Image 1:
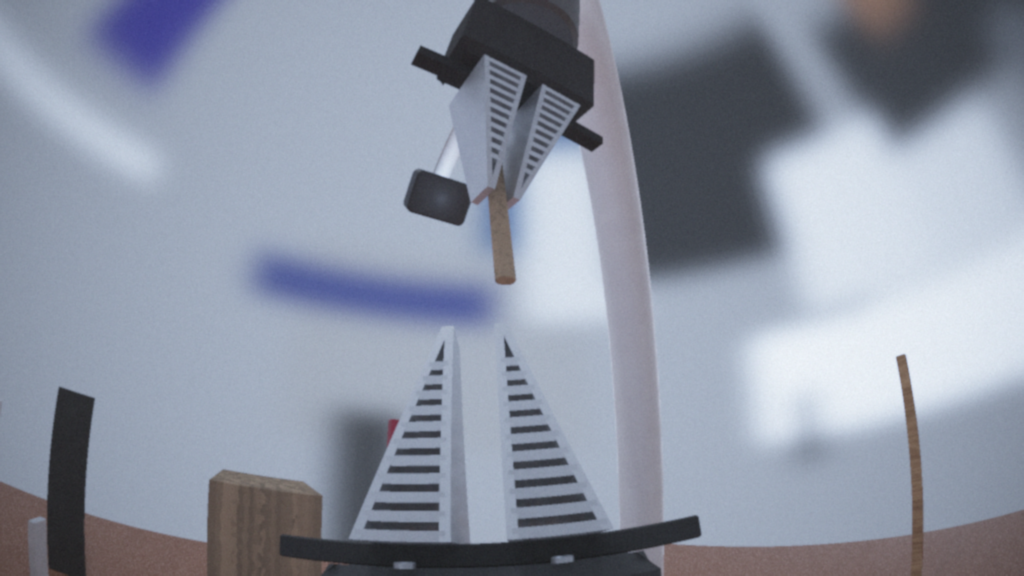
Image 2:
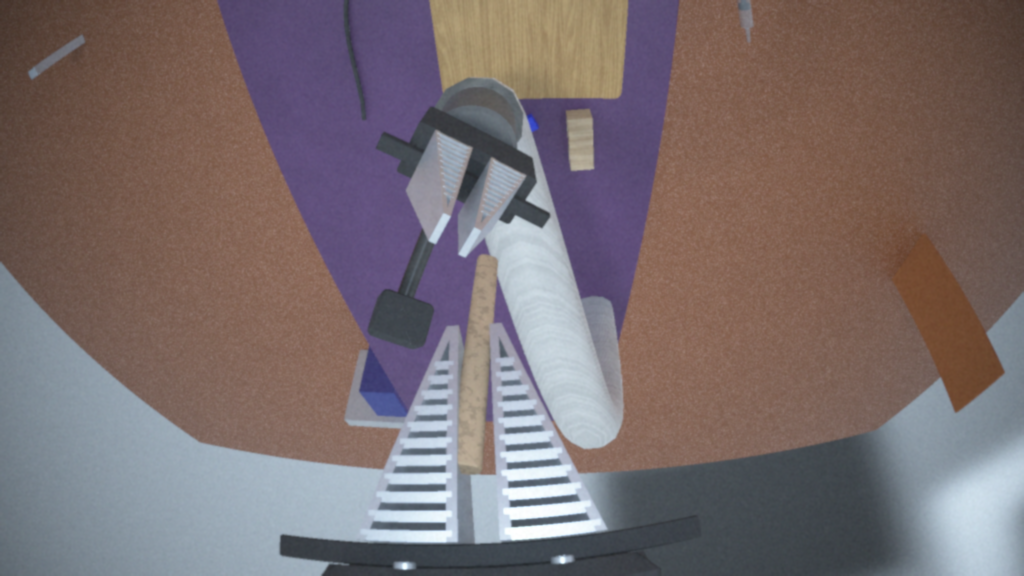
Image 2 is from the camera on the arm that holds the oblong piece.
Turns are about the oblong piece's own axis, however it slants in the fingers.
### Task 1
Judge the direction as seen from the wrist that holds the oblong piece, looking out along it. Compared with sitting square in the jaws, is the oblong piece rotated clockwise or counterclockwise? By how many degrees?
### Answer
17° clockwise
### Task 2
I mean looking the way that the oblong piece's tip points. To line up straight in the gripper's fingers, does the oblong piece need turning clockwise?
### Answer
No
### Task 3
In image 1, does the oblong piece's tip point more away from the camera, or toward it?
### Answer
Toward
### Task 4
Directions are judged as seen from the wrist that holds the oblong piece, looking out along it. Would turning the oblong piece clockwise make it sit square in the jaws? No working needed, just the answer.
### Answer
No
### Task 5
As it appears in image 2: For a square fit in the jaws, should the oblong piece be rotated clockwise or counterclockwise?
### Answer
Counterclockwise
